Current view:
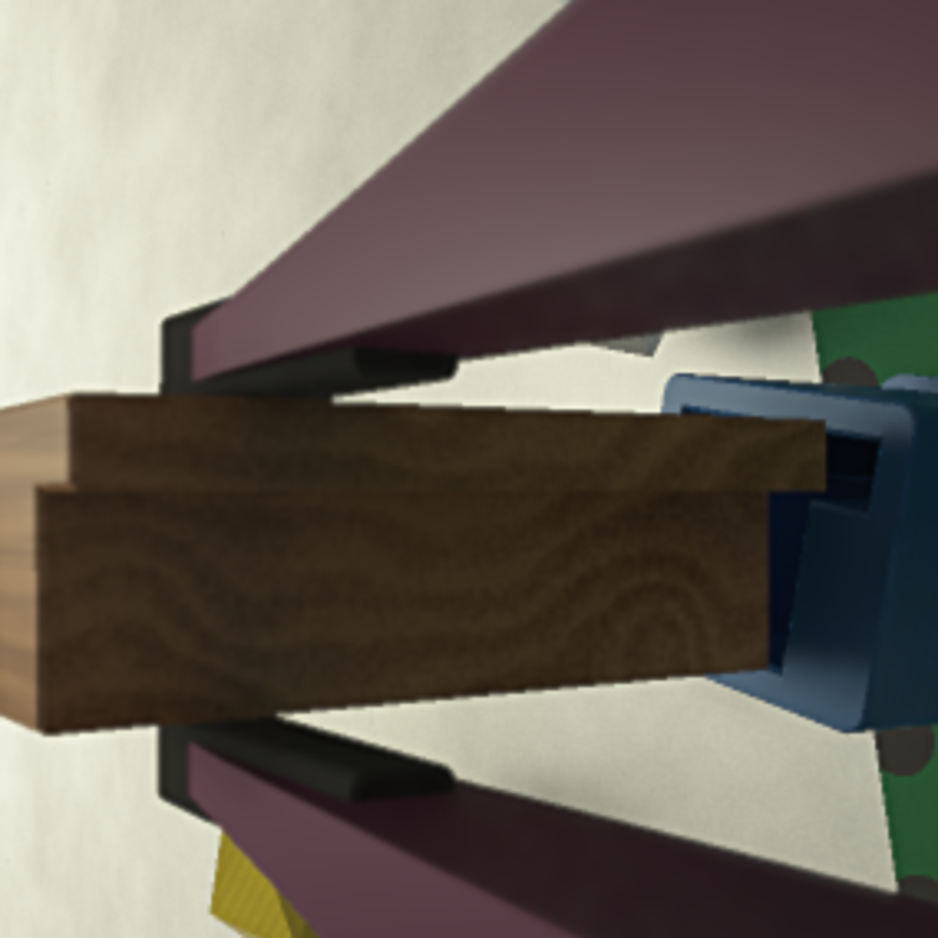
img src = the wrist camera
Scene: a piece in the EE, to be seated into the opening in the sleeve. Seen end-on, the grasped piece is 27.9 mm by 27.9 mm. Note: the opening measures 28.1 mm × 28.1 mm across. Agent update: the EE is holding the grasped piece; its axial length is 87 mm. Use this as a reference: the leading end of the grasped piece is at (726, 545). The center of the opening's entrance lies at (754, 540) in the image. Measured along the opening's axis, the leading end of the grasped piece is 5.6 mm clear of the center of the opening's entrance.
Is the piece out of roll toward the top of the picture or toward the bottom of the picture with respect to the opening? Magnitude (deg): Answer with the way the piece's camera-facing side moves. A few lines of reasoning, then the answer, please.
Across its tip, its midline runs from (726, 432) to (727, 659)
Matched to the opening, that would run from (743, 432) to (709, 654)
So it's rolled about 11° toward the top of the picture
Final answer: 11 deg up

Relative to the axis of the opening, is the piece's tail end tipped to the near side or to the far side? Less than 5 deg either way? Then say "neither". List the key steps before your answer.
If it were straight, the piece would be seen about 43° from end-on
It's seen about 42° from end-on
Its tail end leans 43 - 42 = 1° to the near side, so its tip points to the far side
Final answer: neither

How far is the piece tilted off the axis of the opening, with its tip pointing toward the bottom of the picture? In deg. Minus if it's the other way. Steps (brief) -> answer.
Tip at (726, 545)
50 mm back along its center line: (370, 555)
If it were straight, that would be at (366, 549)
The difference has a component of 6.1 px toward the bottom of the picture
At about 10.02 px/mm, that's 6.1 / 10.02 = 0.6 mm
Its tail end leans asin(0.6 / 50) = 1° that way, so its tip points toward the top of the picture
Final answer: -1
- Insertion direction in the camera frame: [0.89, 0.00, 0.46]
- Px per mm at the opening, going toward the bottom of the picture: 8.3
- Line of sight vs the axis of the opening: 42 deg
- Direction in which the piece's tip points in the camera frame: [0.88, -0.01, 0.47]
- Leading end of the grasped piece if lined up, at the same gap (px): (720, 541)
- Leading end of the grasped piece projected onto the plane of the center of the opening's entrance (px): (760, 545)
